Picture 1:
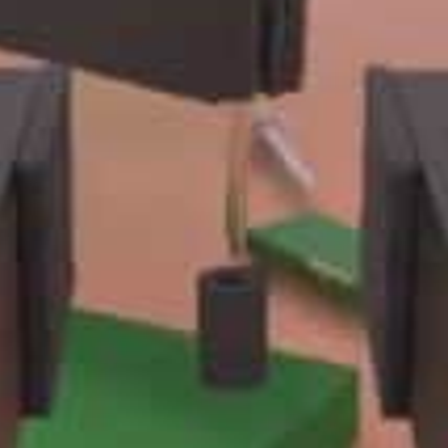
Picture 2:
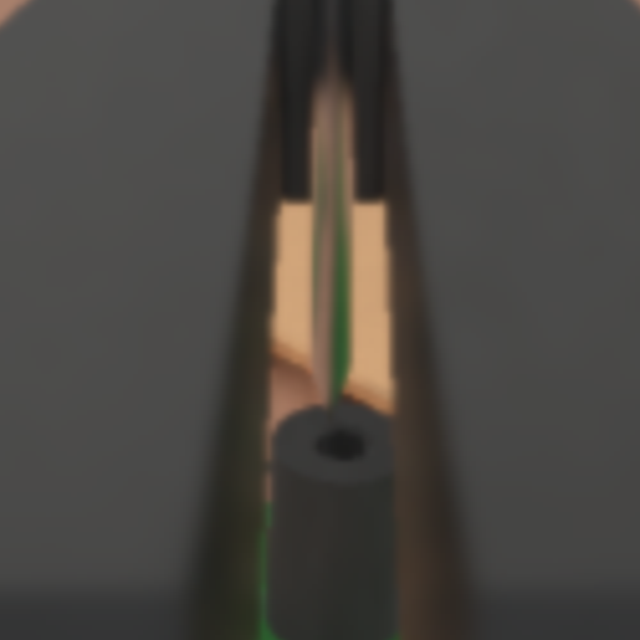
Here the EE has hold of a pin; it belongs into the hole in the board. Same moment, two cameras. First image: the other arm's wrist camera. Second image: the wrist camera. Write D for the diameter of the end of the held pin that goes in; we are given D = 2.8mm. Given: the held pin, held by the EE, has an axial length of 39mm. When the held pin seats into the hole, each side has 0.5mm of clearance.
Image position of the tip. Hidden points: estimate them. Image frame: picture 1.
(234, 260)
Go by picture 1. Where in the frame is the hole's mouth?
(232, 279)
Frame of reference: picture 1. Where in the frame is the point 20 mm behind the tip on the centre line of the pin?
(240, 119)
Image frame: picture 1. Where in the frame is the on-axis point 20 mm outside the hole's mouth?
(232, 138)
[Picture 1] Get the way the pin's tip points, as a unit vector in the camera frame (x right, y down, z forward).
[-0.04, 0.95, 0.31]
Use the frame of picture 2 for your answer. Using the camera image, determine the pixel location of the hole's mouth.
(342, 441)
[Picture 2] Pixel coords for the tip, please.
(331, 420)
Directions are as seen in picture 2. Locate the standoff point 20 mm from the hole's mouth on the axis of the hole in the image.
(355, 182)
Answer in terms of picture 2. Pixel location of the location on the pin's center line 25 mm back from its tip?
(332, 84)
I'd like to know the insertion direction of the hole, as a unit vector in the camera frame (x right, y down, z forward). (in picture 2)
[-0.05, 0.94, 0.33]
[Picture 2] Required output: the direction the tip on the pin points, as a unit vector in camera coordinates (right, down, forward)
[-0.01, 0.95, 0.31]
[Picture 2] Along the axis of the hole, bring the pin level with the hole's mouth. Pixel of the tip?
(329, 448)
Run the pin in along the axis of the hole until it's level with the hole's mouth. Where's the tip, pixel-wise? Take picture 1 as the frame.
(234, 275)
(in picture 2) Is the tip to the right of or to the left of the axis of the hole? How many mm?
Left, 1 mm
